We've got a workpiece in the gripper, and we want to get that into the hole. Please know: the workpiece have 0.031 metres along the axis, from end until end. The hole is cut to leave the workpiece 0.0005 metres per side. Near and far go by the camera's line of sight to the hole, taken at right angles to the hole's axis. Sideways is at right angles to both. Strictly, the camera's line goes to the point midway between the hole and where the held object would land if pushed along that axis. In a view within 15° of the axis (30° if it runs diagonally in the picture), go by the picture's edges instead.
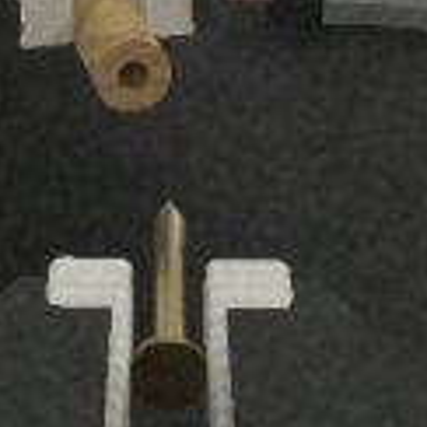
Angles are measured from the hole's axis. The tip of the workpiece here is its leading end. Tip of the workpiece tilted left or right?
Right
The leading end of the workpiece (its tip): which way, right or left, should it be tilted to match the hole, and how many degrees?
Left, 12°
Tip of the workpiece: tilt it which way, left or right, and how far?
12° to the left
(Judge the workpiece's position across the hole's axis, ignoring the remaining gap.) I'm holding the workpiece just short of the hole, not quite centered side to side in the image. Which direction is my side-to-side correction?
Rightward.
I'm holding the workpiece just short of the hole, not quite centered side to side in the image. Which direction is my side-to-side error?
Leftward.
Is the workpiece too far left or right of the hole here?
left
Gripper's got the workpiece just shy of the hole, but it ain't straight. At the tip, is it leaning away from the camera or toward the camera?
Away
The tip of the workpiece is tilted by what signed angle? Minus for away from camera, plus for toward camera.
-8°
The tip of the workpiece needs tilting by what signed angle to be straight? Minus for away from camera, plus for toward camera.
+8°
